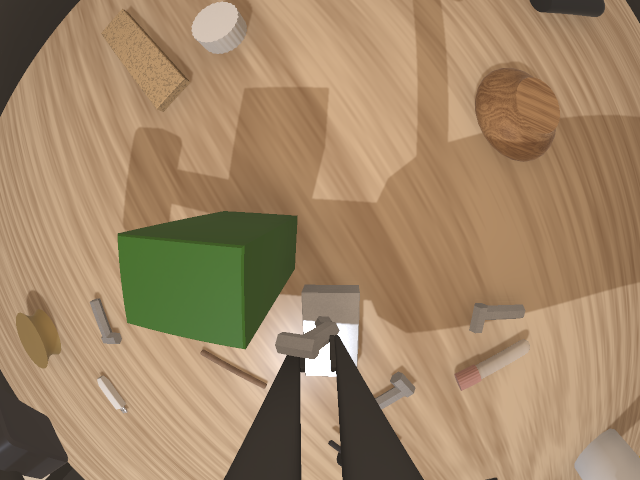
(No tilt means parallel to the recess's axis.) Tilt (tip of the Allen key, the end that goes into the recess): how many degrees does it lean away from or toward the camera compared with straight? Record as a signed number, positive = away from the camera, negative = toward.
12°
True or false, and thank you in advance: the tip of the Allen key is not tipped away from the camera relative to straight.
False
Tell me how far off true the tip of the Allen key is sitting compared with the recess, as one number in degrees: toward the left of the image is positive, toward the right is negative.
-18°
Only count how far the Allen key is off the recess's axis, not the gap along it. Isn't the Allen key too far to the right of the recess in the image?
Yes
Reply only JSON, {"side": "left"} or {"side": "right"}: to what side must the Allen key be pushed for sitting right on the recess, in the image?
{"side": "left"}
